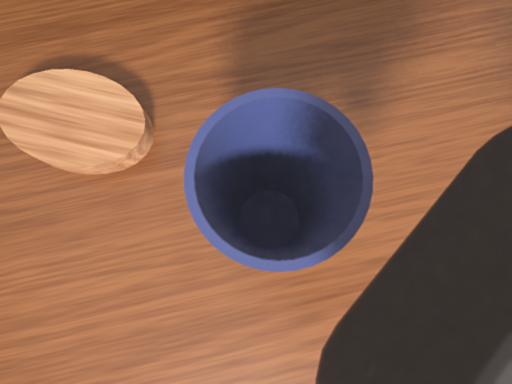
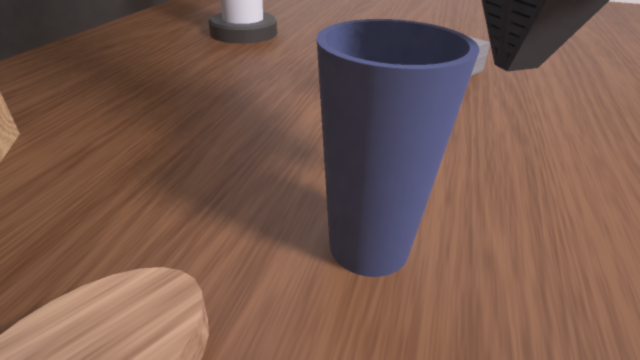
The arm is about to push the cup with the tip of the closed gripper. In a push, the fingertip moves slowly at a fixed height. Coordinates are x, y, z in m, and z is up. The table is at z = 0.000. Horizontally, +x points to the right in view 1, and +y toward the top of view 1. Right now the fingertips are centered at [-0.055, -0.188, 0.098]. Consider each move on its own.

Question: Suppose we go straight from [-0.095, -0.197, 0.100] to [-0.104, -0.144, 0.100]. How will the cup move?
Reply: It starts to tip over.

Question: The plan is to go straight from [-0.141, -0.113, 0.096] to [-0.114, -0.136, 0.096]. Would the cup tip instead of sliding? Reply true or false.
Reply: true
